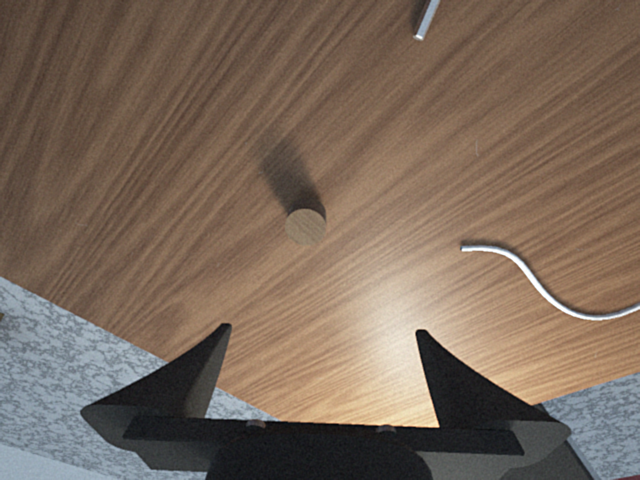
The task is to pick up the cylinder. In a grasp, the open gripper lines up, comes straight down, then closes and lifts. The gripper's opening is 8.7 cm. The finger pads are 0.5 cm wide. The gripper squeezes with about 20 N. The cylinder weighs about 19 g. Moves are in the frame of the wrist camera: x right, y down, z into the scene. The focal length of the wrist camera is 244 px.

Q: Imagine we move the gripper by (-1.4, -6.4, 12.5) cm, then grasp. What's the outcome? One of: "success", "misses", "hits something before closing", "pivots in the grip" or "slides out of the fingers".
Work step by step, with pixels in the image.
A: Open fingertips: (263, 216) and (351, 218)
Their height above the table: 0.7 cm
Way in: clear.
The fingers overlap it by 2.1 cm from their tips.
Width at the pads: 3.7 cm
Once gripped, the pads press on it head-on.
Weight: about 19 g
Center of mass: (306, 221), 0.1 cm horizontally from the middle of where it's gripped
The pads can hold that.
Answer: success

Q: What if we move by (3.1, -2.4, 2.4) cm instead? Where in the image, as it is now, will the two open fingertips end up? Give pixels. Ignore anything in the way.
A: (300, 269) and (452, 273)

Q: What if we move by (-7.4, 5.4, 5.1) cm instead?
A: (152, 377) and (277, 382)

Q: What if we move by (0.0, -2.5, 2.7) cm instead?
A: (248, 267) and (397, 271)

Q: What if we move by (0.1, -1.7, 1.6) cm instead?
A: (244, 284) and (405, 288)
